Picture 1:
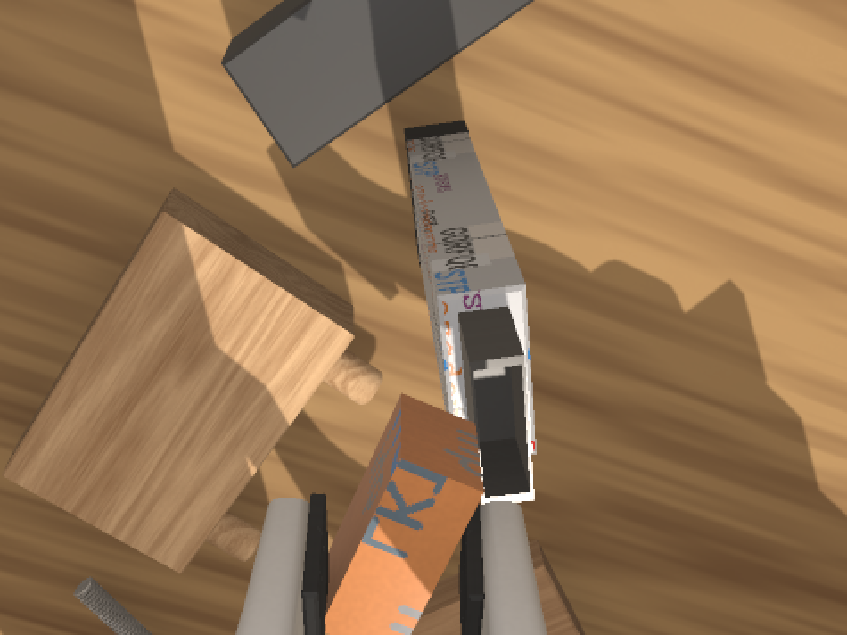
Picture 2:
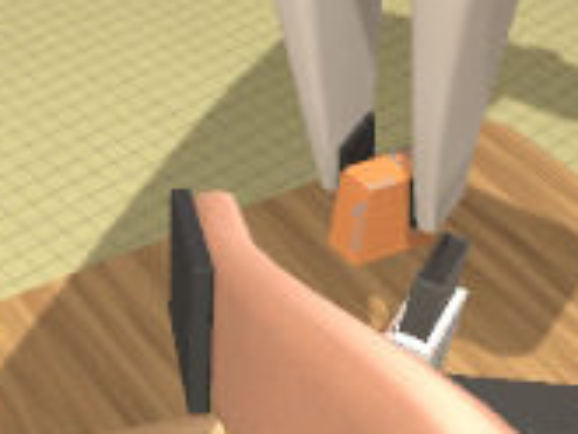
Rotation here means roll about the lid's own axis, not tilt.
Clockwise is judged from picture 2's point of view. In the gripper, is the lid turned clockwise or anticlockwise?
Clockwise
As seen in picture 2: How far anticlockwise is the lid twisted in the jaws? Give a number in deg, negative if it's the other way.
-23
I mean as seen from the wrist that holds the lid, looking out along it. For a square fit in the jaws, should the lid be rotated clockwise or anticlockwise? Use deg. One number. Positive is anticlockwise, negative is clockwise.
23
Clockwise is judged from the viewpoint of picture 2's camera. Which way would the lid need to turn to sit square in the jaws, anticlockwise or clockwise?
Anticlockwise
